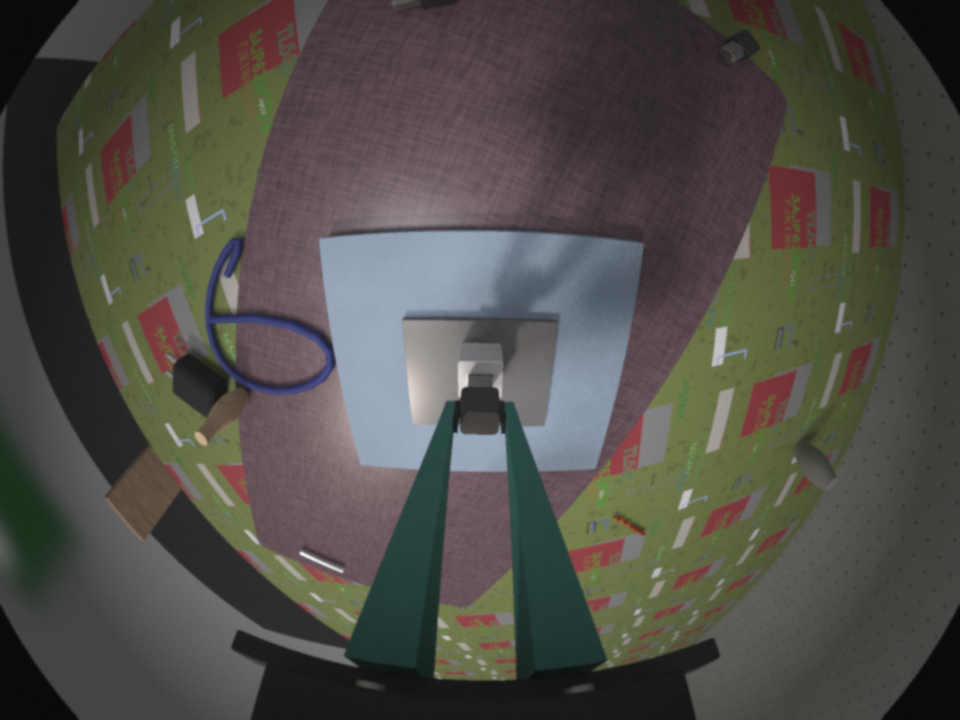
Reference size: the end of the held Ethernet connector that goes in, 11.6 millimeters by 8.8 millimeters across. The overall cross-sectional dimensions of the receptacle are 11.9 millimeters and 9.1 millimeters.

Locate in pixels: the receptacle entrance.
(480, 380)

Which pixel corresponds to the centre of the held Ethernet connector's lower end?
(480, 381)

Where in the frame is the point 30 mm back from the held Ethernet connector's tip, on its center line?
(479, 417)

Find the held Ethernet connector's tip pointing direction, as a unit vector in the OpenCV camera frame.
[0.01, -0.45, 0.89]

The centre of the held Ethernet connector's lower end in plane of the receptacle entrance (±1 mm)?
yes

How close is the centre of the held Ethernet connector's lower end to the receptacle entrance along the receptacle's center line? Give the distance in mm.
0.2 mm

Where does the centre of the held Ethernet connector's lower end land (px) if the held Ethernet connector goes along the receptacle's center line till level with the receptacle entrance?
(480, 380)

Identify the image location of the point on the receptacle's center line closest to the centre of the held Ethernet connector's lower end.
(480, 381)

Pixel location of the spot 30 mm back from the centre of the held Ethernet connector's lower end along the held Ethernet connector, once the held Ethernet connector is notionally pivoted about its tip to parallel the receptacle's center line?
(479, 417)
